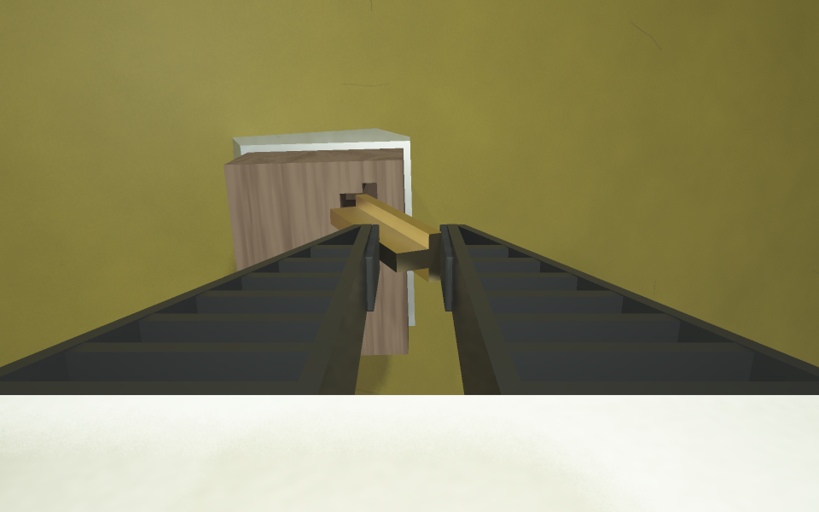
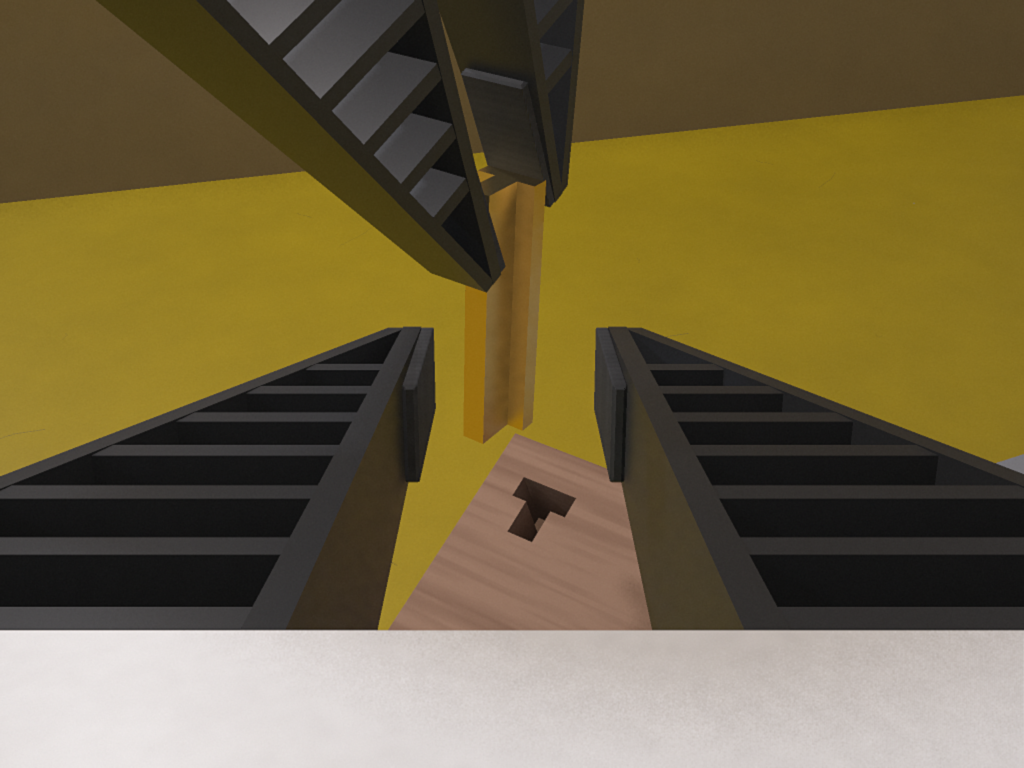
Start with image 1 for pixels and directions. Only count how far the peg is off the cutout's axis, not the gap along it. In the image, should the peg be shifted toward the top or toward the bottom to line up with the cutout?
Toward the bottom
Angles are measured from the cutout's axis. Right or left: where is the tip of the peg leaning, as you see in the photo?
left
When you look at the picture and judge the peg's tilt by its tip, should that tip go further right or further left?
The tip should go further right.
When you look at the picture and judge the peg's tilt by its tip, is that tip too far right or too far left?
The tip is too far left.
